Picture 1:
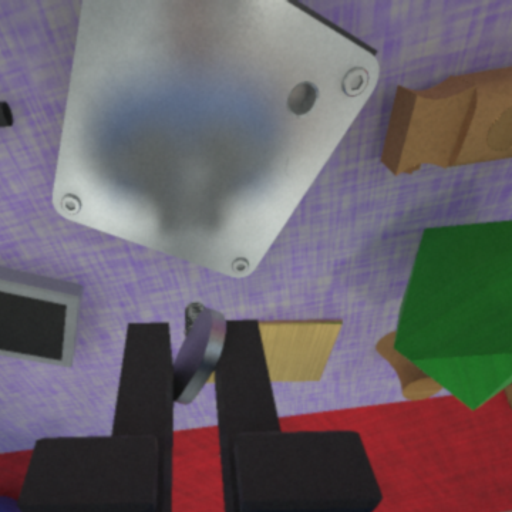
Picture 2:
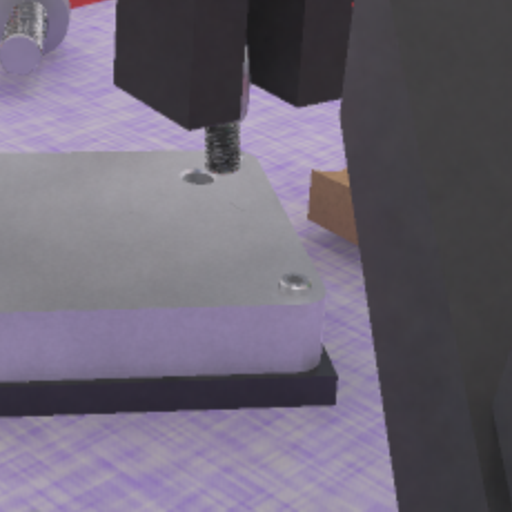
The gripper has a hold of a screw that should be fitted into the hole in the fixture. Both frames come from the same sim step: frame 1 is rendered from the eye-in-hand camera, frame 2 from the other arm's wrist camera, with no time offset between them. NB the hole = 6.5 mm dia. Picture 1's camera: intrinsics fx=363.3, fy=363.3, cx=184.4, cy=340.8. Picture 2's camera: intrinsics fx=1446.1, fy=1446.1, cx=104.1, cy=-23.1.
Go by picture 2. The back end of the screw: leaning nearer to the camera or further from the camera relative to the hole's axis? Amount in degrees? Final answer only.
Further, 2°
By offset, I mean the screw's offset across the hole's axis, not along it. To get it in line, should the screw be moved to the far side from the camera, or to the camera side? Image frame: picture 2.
To the far side from the camera, 51.4 mm.
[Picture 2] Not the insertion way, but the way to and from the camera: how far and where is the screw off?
51.4 mm too close to the camera
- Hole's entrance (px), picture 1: (303, 100)
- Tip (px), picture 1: (195, 309)
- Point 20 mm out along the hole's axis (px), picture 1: (325, 126)
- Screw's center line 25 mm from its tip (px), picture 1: (195, 375)
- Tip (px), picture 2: (222, 168)
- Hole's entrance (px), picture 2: (198, 176)
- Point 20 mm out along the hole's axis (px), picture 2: (203, 85)
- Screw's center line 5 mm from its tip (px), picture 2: (222, 140)
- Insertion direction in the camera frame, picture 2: [-0.04, 0.96, 0.29]
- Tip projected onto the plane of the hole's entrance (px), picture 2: (213, 302)
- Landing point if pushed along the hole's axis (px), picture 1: (193, 259)
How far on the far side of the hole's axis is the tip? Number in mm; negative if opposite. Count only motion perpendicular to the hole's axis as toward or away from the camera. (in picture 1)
33.5
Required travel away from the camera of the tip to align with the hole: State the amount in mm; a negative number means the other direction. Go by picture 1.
-33.5
